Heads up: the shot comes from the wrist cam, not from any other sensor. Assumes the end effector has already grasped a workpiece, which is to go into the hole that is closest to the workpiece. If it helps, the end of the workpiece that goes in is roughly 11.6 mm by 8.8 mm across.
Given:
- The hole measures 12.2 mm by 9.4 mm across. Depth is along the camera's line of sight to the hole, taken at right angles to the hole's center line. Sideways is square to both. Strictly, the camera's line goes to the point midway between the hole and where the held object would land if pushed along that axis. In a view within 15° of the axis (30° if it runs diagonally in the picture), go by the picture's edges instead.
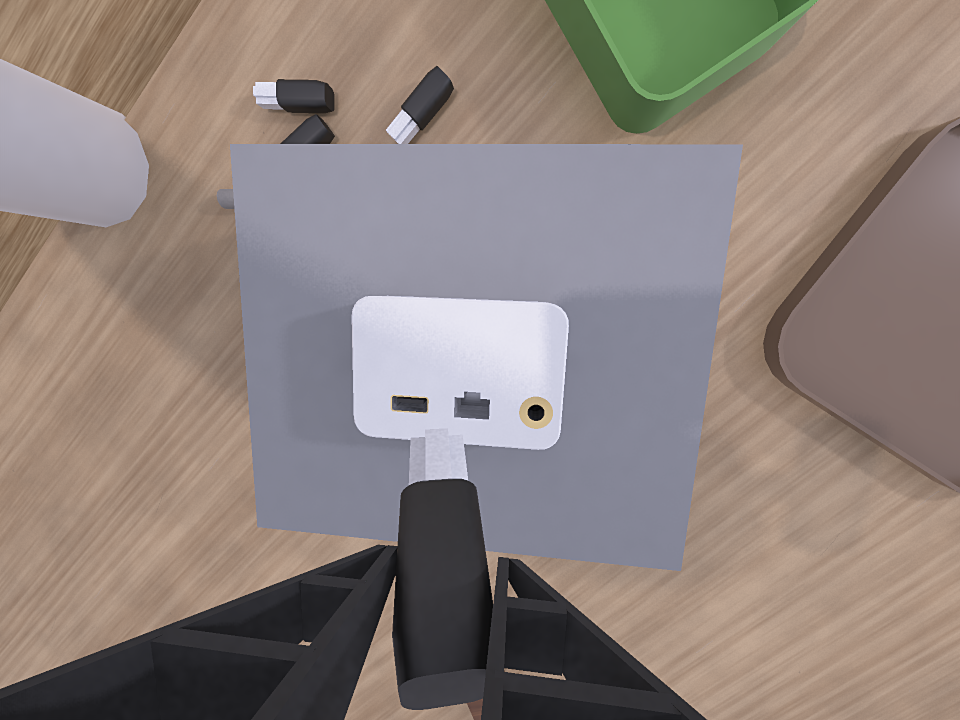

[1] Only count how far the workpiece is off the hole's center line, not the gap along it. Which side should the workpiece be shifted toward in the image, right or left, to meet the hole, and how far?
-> Right, 3.9 mm
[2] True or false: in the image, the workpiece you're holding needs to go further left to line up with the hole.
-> False
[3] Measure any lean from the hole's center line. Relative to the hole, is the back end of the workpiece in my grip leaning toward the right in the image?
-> Yes
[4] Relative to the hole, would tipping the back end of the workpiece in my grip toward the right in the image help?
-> No
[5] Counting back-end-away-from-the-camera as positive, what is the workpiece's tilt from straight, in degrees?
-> 16 degrees
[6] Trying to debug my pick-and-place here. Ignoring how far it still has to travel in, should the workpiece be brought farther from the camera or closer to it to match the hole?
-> Farther
